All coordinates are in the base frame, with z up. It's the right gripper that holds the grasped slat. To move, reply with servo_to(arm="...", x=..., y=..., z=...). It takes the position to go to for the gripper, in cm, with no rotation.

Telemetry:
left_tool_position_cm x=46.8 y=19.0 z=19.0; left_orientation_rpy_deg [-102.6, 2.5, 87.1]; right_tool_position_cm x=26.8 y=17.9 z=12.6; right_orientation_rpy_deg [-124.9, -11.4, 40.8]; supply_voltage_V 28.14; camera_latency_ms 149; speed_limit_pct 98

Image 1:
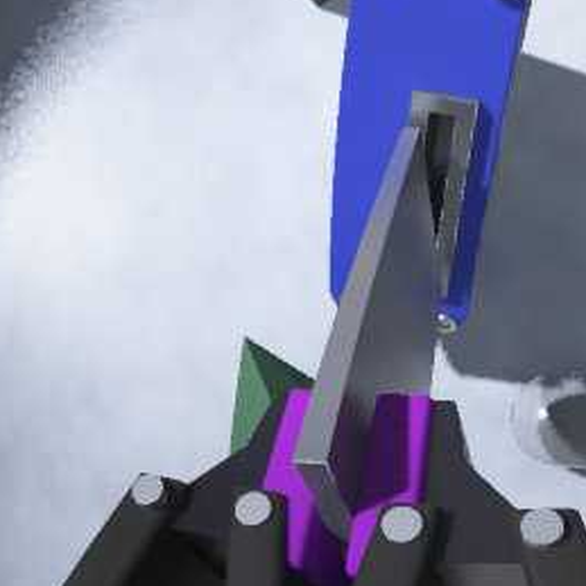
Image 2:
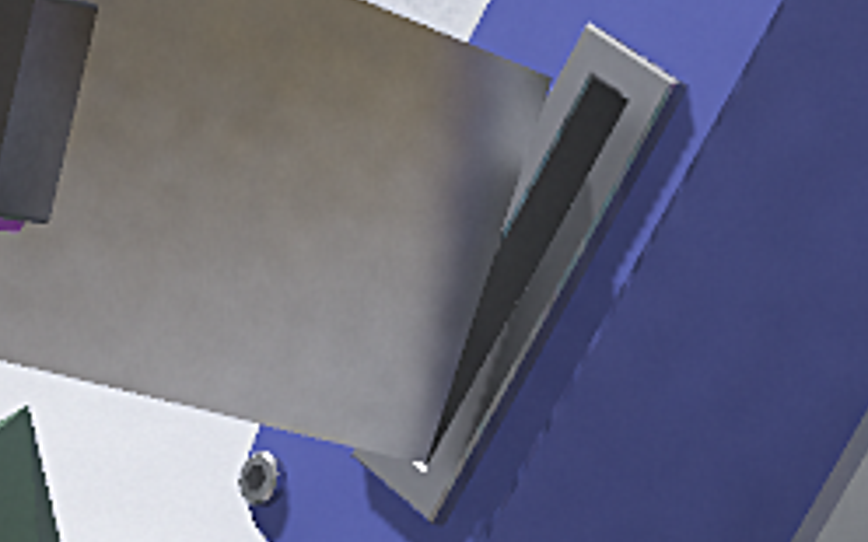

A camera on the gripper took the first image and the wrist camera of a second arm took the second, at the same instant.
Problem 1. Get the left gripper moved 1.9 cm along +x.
servo_to(arm="left", x=48.7, y=19.0, z=19.0)
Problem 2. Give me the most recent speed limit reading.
98%
